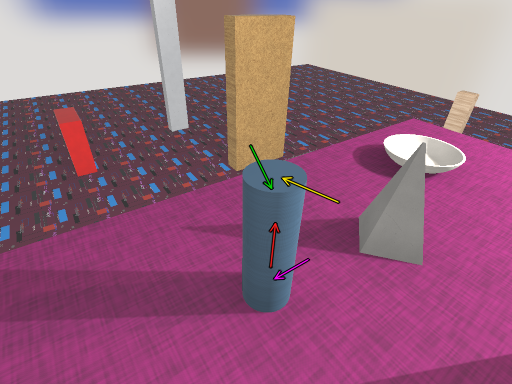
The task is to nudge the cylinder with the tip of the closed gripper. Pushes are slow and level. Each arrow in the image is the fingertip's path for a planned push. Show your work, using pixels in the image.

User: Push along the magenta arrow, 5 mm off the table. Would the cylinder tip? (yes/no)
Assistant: Center of mass: (269, 241)
Path: (308, 259) to (275, 278)
The push is 5 mm up, and the edge of the base is 20 mm past the center of mass.
Tipping takes table friction over about 4.0, and most tables have less.
Answer: no
